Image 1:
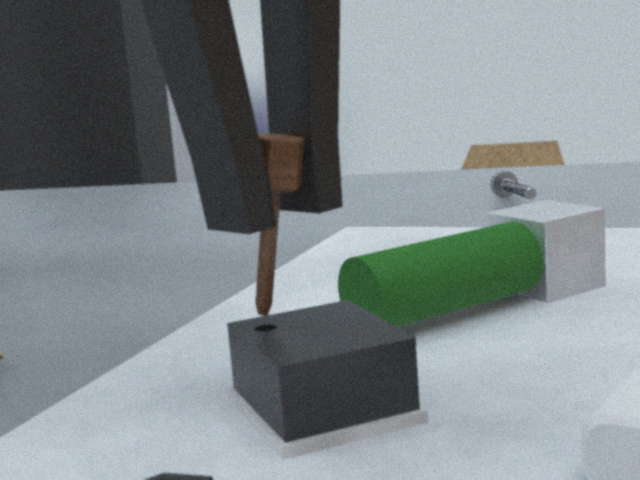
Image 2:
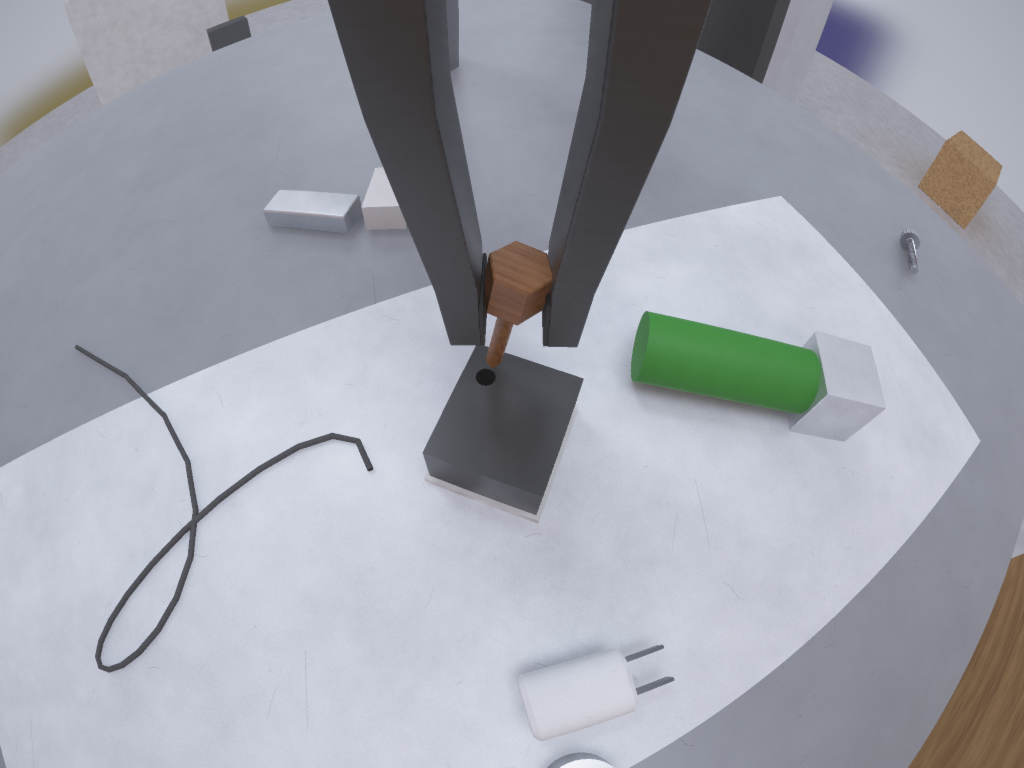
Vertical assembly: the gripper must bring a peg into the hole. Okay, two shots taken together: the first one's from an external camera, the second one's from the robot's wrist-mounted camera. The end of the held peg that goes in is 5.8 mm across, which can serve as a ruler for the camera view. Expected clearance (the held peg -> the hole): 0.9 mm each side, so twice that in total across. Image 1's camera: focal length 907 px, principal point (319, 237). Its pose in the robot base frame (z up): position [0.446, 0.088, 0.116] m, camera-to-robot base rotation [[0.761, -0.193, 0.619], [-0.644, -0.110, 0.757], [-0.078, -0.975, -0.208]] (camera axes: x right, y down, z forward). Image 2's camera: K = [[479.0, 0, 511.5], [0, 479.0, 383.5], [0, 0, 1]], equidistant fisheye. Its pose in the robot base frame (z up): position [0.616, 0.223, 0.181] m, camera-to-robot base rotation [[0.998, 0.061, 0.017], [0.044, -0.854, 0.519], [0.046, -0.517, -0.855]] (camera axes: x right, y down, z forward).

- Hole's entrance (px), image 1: (265, 327)
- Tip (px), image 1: (262, 314)
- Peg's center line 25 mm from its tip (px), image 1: (268, 239)
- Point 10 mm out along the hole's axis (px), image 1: (262, 298)
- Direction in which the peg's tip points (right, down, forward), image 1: [-0.08, 0.98, 0.20]
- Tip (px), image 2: (492, 363)
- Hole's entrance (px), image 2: (485, 377)
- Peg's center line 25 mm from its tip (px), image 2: (502, 328)
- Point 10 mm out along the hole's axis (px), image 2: (485, 362)
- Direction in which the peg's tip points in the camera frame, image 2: [-0.17, 0.42, 0.89]
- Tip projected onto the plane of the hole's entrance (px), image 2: (492, 368)
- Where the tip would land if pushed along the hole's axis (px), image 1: (263, 323)
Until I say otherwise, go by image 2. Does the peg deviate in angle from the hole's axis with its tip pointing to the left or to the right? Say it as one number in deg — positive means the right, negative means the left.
-7
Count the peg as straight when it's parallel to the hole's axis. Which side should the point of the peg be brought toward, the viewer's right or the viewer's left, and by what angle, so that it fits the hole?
The viewer's right, 7°
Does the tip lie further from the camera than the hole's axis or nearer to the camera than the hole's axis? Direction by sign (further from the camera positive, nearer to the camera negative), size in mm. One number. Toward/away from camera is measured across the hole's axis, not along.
3.9
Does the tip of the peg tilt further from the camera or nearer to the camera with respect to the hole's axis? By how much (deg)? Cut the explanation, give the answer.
6° further
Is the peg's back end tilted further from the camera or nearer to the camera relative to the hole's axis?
Nearer
